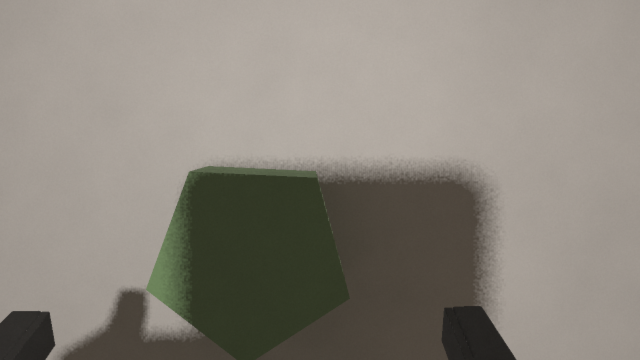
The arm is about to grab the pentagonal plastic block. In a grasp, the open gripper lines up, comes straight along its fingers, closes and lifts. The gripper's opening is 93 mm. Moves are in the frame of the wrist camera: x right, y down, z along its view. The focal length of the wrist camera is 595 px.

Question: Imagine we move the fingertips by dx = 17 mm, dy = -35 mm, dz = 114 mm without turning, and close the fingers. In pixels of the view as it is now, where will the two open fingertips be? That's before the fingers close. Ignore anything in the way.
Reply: (212, 180) and (428, 178)

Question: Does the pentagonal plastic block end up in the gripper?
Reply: No.
